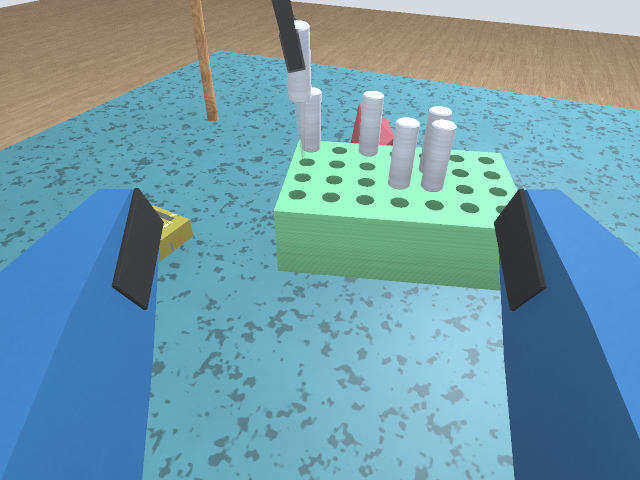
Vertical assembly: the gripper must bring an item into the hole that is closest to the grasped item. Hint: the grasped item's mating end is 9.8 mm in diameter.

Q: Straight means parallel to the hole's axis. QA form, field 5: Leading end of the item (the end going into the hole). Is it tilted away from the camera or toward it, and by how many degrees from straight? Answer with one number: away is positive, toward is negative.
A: 8.6°
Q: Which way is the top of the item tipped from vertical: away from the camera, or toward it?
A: toward
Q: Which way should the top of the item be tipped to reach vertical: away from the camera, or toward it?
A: away
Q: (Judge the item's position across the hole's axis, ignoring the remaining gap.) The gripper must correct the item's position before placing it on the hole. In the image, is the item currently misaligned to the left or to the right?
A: To the left
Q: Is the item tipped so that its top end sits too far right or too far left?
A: left
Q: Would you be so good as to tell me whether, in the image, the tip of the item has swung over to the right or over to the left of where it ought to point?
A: It has swung 1.6° over to the right.
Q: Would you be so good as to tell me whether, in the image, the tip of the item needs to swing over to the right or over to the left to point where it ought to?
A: It needs to swing 1.6° over to the left.
